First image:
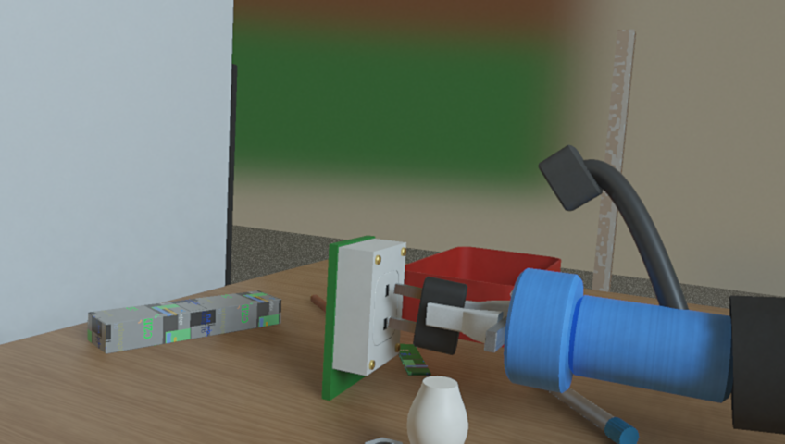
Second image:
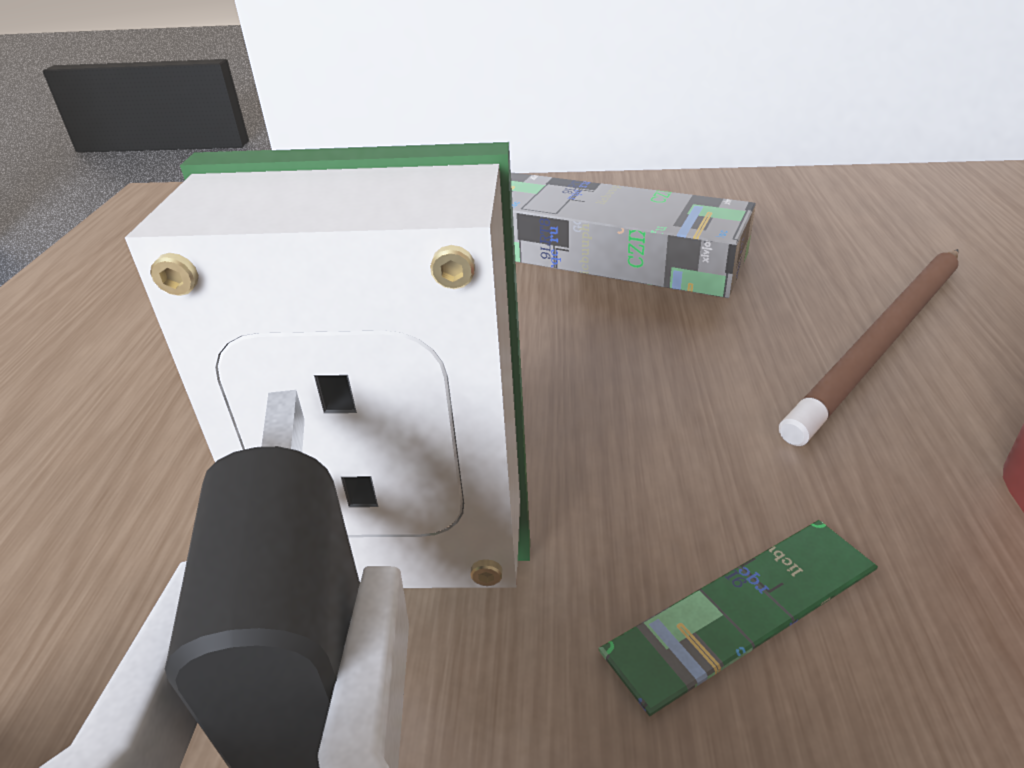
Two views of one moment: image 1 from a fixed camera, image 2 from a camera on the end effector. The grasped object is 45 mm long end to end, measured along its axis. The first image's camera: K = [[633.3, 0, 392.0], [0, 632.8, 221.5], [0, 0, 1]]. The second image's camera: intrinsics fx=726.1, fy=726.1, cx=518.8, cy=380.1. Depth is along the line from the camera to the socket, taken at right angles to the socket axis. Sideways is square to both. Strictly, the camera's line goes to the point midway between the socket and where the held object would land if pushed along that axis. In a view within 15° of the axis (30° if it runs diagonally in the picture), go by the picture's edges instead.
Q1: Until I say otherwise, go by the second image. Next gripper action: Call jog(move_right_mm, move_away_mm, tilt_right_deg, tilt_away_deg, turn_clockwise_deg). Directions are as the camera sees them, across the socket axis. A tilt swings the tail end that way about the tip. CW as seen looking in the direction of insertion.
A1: jog(6.6, 0.9, -12, -1, -2)
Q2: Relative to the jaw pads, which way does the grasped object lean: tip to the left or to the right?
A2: left
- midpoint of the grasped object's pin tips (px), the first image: (391, 304)
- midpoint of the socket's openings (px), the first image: (386, 307)
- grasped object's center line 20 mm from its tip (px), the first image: (422, 311)
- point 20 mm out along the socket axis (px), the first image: (415, 312)
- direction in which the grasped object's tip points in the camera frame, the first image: [-0.96, -0.18, 0.20]
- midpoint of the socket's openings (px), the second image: (348, 445)
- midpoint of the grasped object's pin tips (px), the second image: (301, 453)
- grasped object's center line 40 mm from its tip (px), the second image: (283, 699)
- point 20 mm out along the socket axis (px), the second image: (318, 537)
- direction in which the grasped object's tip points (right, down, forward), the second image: [-0.16, -0.66, 0.73]
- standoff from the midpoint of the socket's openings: 5.8 mm
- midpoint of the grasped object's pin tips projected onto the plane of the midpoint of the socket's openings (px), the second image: (311, 429)
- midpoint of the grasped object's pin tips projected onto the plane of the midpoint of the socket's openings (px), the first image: (383, 303)
